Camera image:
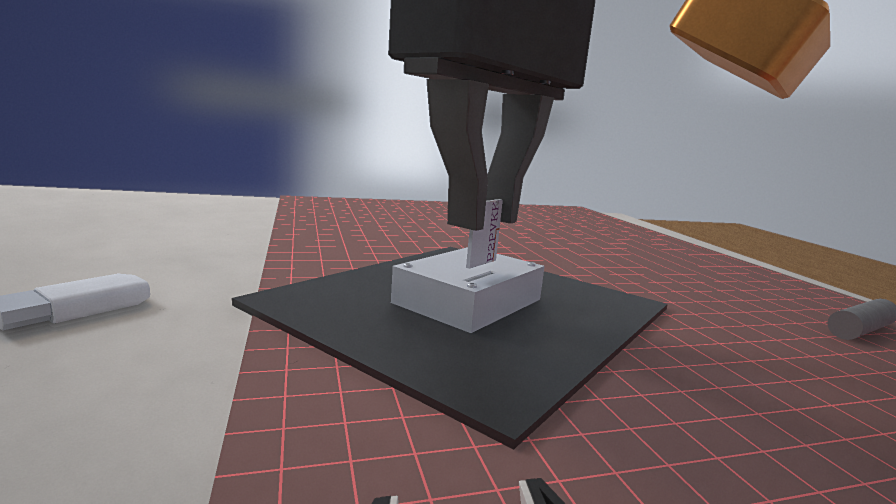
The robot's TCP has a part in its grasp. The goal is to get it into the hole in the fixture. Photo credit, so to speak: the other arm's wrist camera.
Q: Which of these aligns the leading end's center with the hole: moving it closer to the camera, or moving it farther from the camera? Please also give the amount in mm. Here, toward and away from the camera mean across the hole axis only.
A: 0.0 mm
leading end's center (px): [481, 264]
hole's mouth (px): [480, 276]
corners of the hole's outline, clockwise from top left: [464, 280], [491, 271], [495, 272], [468, 281]
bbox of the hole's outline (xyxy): [464, 271, 495, 281]
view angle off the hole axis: 73 degrees
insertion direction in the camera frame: [-0.08, 0.96, 0.25]
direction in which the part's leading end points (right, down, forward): [-0.08, 0.96, 0.25]
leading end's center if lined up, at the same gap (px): [481, 264]
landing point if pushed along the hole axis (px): [480, 276]
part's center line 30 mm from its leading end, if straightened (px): [487, 205]
